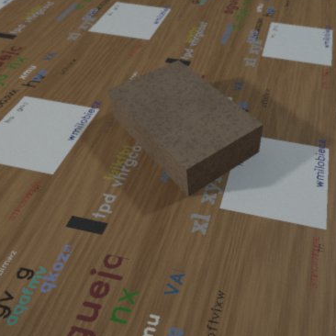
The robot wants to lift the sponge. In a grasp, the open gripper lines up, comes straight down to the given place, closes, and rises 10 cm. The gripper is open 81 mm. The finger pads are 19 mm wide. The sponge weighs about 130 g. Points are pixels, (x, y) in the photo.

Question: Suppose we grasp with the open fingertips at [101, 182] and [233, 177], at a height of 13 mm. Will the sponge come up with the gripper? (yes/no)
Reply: no
